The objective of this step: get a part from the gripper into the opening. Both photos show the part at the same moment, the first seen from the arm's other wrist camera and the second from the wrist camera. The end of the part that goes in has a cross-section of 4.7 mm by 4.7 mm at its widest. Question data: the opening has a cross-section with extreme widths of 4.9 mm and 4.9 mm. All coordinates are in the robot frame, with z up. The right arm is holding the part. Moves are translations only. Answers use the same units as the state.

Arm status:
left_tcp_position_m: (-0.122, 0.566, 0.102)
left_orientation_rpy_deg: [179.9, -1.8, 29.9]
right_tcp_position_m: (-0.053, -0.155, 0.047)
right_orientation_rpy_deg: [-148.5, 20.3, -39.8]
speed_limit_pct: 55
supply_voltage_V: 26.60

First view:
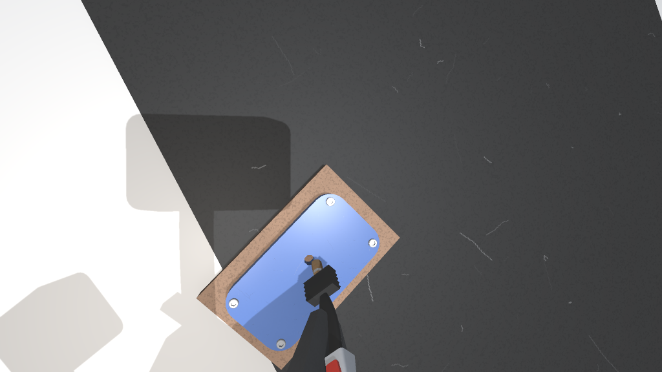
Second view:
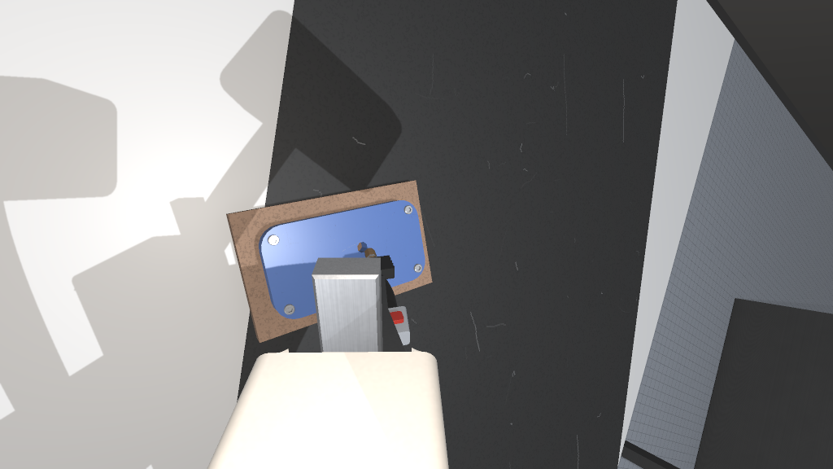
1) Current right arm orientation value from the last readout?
[-148.5, 20.3, -39.8]
